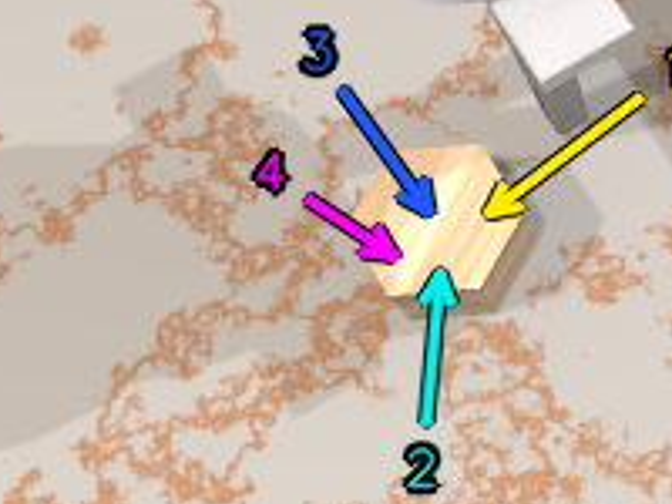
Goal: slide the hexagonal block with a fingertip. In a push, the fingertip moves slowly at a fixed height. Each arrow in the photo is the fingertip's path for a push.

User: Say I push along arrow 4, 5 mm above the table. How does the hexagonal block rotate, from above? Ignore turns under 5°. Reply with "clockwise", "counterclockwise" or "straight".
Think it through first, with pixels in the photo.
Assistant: The push goes from (309, 199) to (393, 255).
In the photo, it goes mostly right.
The center of mass is at (444, 232). Projected to the push's height, it's at (450, 240).
The push's line passes below the center of mass.
Pushing right, below the center of mass, turns it counterclockwise.
Answer: counterclockwise
